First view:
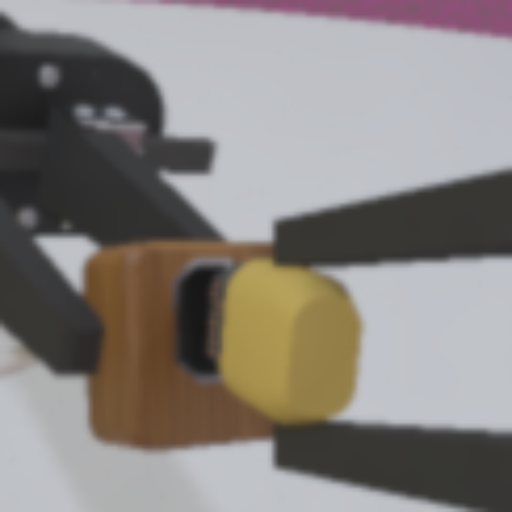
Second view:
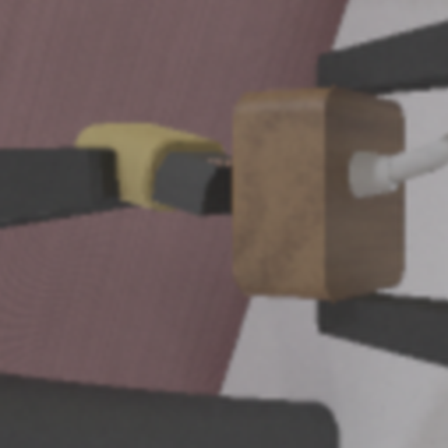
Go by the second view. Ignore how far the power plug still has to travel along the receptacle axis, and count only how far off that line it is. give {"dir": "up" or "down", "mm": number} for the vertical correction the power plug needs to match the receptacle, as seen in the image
{"dir": "up", "mm": 2.5}
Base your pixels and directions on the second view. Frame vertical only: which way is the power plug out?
Toward the bottom
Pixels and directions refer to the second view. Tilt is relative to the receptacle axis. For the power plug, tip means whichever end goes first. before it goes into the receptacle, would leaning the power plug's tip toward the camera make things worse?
yes
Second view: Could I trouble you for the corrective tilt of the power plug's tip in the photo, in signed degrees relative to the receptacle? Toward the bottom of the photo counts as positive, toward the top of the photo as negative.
-12°
